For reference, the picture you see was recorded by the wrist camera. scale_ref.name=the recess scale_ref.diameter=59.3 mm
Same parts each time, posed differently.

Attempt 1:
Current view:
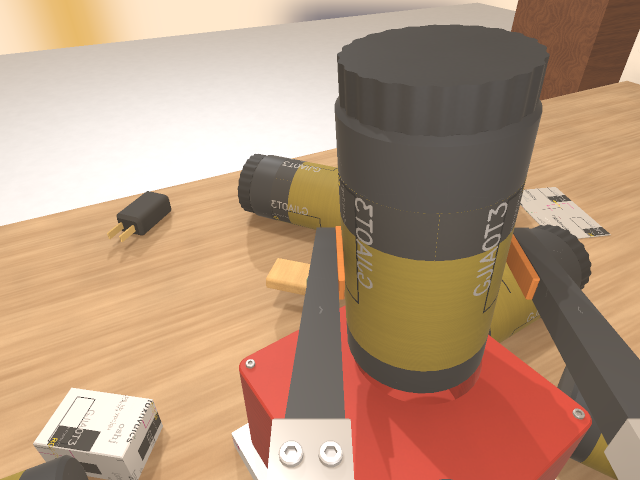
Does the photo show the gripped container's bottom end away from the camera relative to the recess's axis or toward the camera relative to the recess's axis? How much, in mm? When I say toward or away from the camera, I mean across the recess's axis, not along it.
toward, 6.6 mm
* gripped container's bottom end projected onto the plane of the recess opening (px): [409, 357]

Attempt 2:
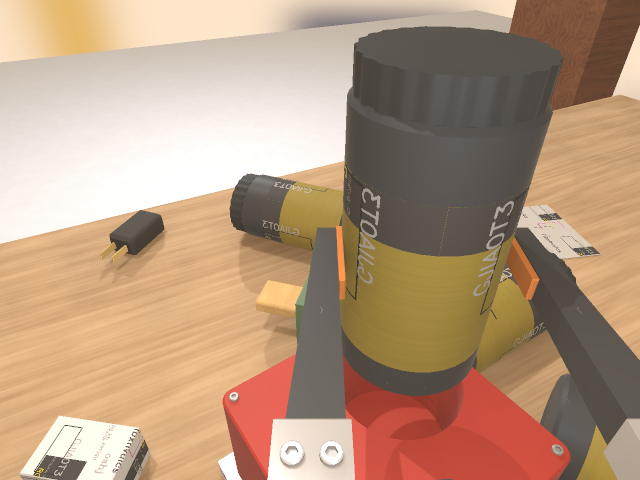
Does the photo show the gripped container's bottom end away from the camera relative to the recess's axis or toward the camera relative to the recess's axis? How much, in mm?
0.0 mm
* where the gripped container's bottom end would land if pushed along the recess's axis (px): [398, 379]

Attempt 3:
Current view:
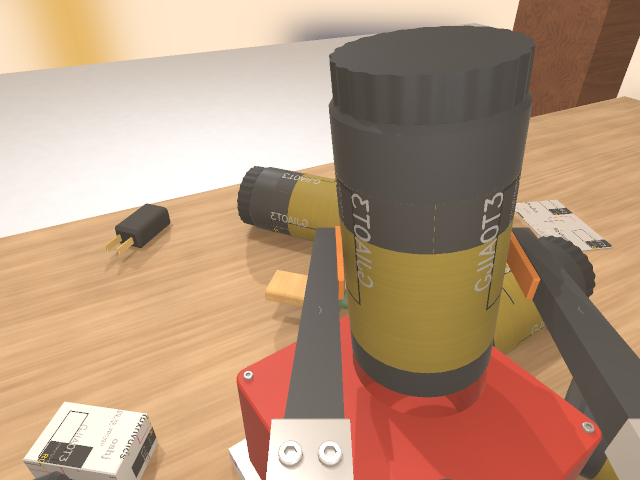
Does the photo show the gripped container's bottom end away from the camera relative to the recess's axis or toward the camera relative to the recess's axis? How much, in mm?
toward, 3.1 mm
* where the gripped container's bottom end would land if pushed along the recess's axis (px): [415, 363]

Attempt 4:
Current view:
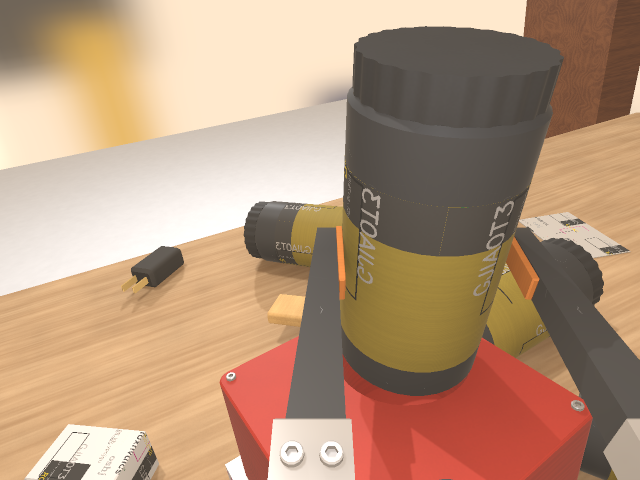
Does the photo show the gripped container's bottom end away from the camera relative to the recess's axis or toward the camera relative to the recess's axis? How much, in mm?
toward, 2.0 mm
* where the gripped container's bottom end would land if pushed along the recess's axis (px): [405, 355]

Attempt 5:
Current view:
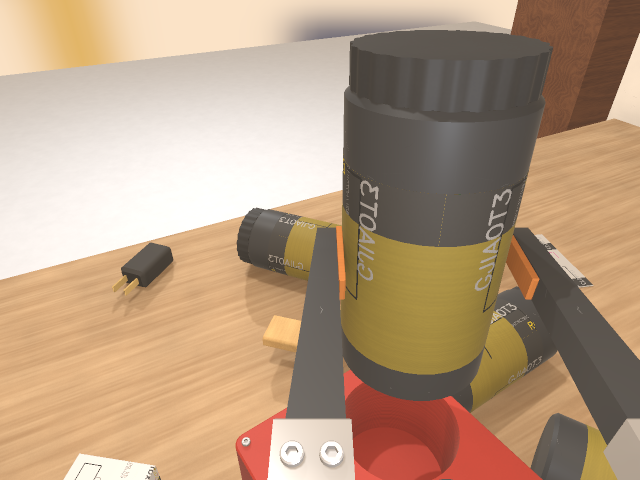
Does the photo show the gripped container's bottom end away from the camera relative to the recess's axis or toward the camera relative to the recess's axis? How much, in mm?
toward, 2.0 mm
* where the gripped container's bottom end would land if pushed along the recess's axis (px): [395, 426]
